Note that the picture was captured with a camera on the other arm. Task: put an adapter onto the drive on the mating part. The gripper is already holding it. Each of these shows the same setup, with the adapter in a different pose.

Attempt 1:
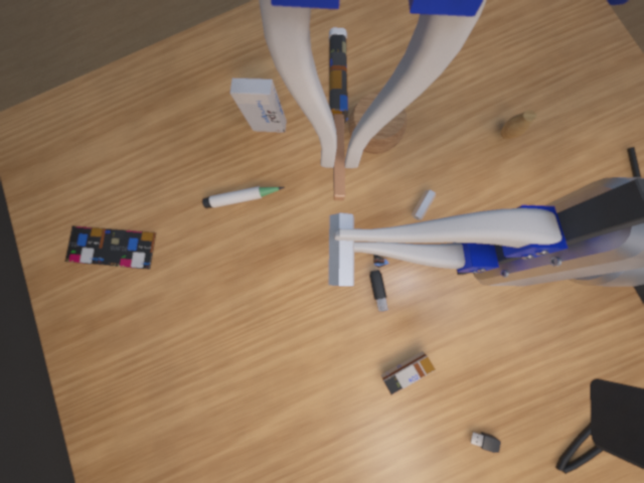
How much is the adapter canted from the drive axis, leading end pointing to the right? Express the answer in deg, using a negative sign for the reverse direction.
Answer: 1
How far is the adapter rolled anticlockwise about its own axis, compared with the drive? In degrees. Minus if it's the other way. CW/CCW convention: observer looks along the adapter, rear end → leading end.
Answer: 15
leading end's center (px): (341, 216)
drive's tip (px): (339, 198)
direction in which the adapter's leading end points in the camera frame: [0.02, -0.98, 0.18]
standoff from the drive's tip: 9 mm

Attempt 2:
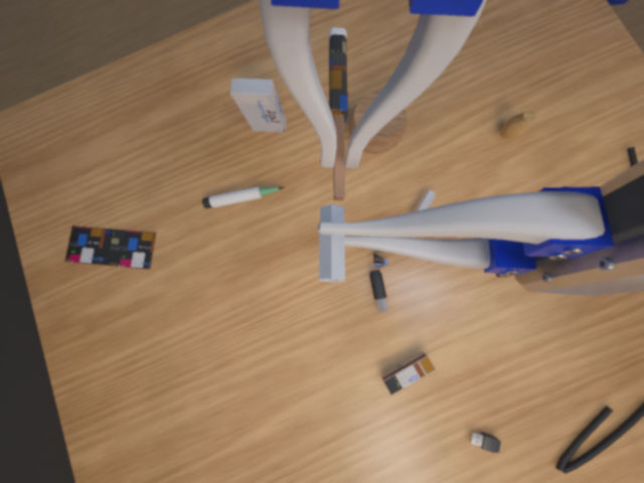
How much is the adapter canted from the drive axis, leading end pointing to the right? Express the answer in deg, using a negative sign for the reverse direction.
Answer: 0
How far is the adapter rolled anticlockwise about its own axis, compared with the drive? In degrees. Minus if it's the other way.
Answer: 6
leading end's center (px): (332, 209)
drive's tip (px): (339, 198)
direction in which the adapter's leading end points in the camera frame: [0.01, -0.96, 0.29]
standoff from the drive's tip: 8 mm

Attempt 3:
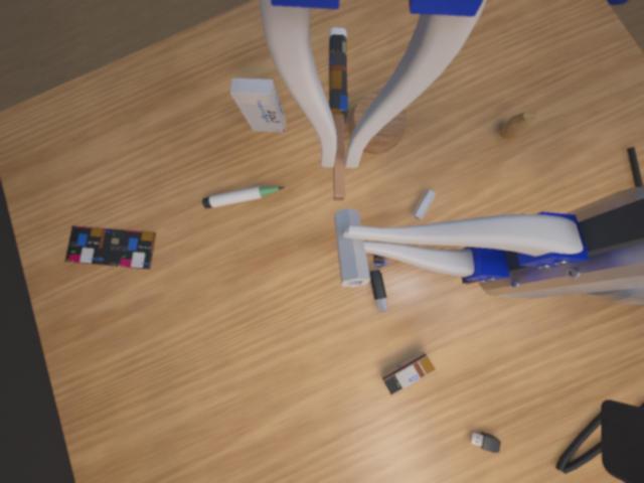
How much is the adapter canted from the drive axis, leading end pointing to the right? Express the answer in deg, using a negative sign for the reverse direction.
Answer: -6
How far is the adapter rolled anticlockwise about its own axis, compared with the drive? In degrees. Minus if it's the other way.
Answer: -2
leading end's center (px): (345, 215)
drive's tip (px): (339, 198)
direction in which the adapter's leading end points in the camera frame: [-0.08, -0.89, 0.45]
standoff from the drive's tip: 10 mm

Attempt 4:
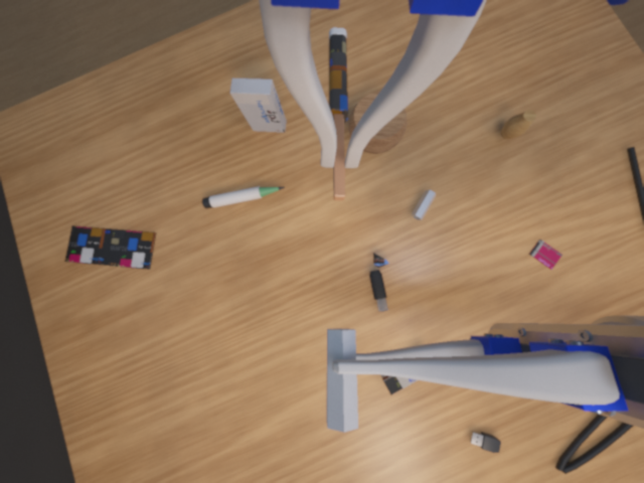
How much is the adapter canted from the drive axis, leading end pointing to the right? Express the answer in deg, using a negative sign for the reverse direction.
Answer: 0
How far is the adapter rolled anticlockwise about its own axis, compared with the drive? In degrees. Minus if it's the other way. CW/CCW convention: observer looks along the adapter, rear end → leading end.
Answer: 0
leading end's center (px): (340, 329)
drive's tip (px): (339, 198)
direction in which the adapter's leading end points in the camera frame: [0.01, -0.95, 0.31]
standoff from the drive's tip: 70 mm

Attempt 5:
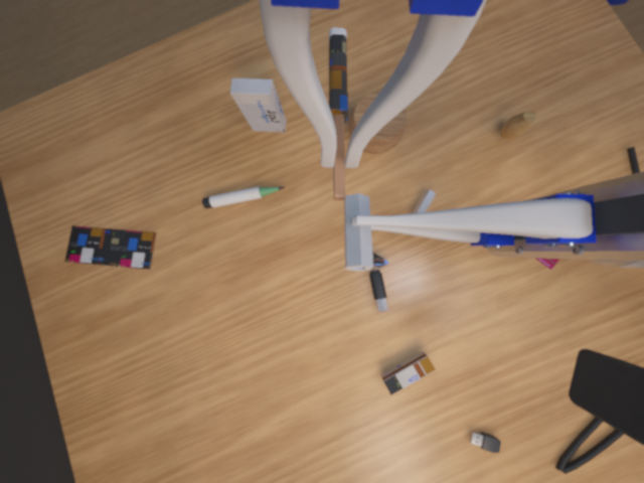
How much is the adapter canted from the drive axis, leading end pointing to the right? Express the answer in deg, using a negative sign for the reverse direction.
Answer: 0
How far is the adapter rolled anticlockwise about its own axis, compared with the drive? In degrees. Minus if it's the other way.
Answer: 0
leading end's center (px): (356, 199)
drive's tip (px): (339, 198)
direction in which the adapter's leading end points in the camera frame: [0.01, -0.95, 0.32]
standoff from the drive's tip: 2 mm

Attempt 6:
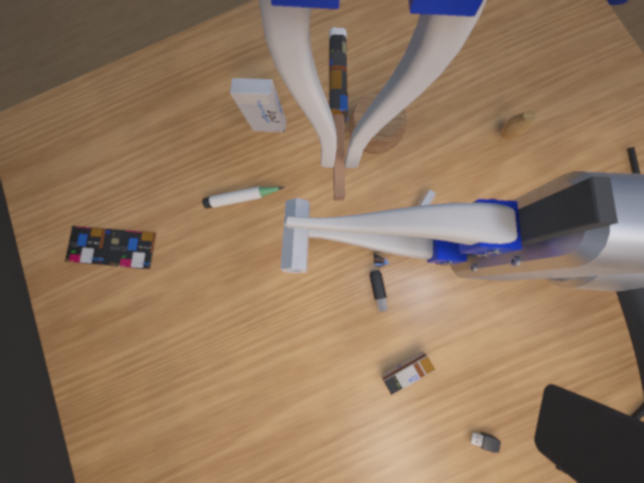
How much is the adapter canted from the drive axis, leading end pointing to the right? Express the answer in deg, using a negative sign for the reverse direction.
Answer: 1
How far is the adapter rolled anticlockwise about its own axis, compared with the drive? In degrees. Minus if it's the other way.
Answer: 5
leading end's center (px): (298, 203)
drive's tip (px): (339, 198)
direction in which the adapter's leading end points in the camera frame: [0.03, -0.95, 0.31]
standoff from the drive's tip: 2 mm

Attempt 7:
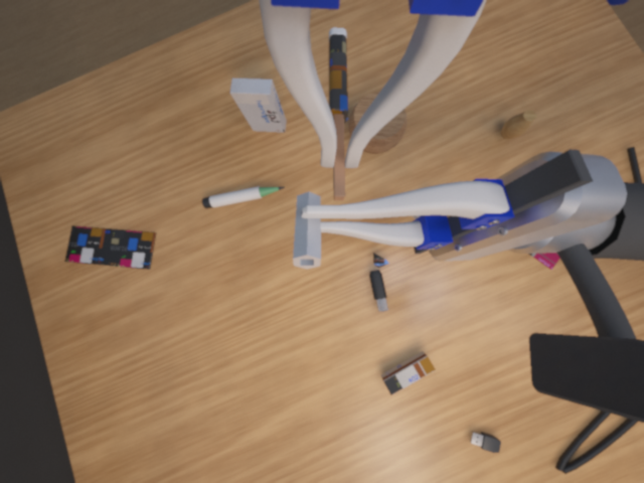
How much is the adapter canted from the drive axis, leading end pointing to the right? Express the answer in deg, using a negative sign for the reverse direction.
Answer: -1
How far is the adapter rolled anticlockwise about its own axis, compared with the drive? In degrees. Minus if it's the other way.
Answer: -1
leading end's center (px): (308, 200)
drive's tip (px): (339, 198)
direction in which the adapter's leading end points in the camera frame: [-0.01, -0.84, 0.54]
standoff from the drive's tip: 2 mm

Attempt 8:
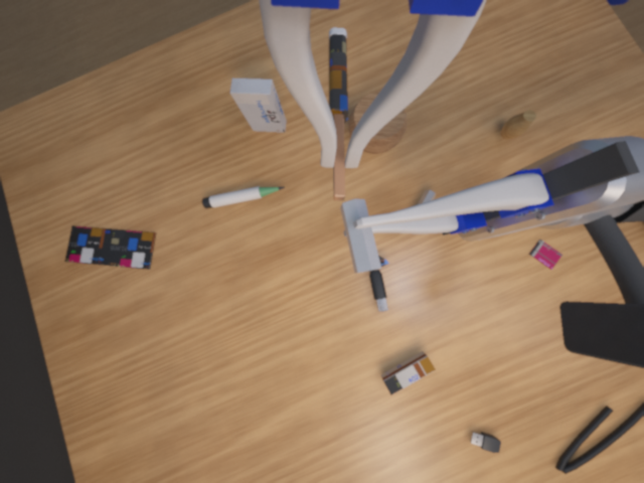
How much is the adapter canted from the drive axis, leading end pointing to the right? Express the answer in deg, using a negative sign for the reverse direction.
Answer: -11
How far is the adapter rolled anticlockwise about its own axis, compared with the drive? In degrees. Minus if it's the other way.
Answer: -2
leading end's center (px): (352, 203)
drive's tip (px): (339, 198)
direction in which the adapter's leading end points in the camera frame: [-0.20, -0.97, 0.17]
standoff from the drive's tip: 3 mm
